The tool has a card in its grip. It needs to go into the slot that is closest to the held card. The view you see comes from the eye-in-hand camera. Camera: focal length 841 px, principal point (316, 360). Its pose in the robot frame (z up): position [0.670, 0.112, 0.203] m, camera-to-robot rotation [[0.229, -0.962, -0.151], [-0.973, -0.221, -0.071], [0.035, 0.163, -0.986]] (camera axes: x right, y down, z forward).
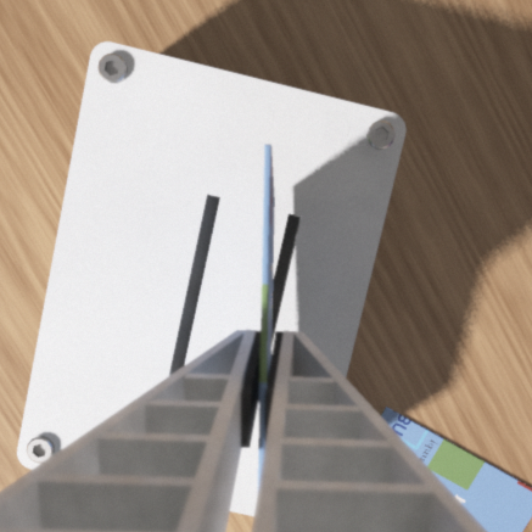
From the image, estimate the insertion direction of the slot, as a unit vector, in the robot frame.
[0.00, 0.00, -1.00]
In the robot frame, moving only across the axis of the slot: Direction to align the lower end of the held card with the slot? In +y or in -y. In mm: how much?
-y, 0.2 mm
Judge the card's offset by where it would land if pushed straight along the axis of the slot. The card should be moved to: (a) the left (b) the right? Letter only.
a
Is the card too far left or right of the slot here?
right
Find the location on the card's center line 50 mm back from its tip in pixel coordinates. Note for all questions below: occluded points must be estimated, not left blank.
(267, 338)
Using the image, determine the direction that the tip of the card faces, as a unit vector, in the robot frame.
[-0.05, 0.00, -1.00]
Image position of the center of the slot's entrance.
(268, 333)
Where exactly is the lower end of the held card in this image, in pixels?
(270, 320)
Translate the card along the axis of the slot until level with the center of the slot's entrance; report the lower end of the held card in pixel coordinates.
(270, 317)
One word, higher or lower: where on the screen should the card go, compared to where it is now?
lower
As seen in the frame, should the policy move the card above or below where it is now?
Below
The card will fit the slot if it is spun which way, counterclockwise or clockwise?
clockwise
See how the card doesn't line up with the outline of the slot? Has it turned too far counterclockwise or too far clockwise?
counterclockwise
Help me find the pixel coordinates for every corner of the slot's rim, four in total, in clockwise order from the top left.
(288, 213), (301, 216), (248, 447), (235, 444)
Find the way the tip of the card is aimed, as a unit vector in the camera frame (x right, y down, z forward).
[-0.04, -0.11, 0.99]
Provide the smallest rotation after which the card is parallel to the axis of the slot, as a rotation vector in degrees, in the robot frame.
[0, -3, 0]
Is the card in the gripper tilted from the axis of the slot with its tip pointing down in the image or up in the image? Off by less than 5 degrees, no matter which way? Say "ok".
ok
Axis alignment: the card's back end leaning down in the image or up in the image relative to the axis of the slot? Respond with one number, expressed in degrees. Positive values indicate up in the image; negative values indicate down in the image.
3
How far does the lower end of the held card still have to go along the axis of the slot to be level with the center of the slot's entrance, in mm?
Hard to tell when looking along the axis: probably 0 to 19 mm. A look from the side would help.
